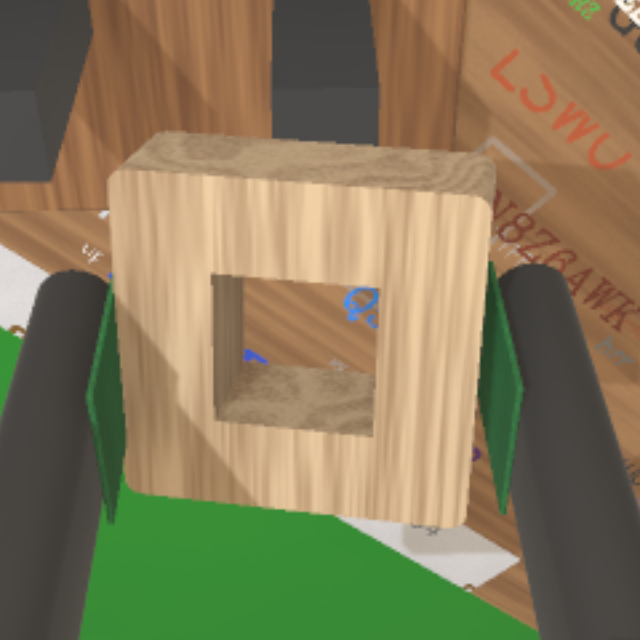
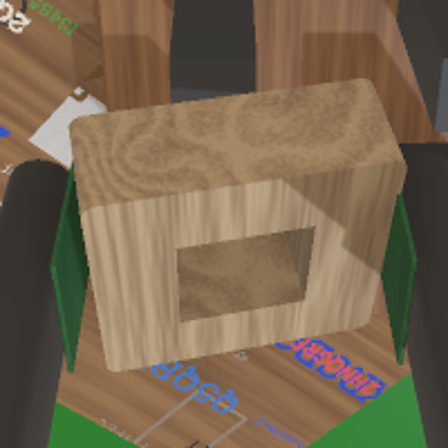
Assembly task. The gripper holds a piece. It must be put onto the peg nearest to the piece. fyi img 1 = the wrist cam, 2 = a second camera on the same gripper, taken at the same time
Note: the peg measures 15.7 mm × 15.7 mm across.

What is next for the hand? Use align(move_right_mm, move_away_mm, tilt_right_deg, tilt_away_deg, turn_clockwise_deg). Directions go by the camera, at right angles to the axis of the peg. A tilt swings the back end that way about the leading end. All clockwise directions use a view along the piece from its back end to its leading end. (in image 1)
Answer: align(1.9, -3.3, 11, 17, 0)
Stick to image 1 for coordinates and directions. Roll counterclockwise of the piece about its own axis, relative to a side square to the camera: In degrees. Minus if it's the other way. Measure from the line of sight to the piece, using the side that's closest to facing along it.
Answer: +19.9
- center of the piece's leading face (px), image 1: (317, 301)
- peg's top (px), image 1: (325, 135)
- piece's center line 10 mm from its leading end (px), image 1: (302, 336)
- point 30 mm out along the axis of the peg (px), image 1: (330, 261)
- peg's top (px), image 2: (213, 98)
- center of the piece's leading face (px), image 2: (223, 191)
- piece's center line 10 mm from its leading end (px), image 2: (236, 245)
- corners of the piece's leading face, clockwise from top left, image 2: (66, 116), (374, 75), (342, 249), (96, 290)
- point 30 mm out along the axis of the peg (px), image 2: (212, 195)
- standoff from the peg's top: 3.4 cm
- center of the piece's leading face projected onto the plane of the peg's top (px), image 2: (223, 82)
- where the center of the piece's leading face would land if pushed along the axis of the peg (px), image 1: (313, 154)
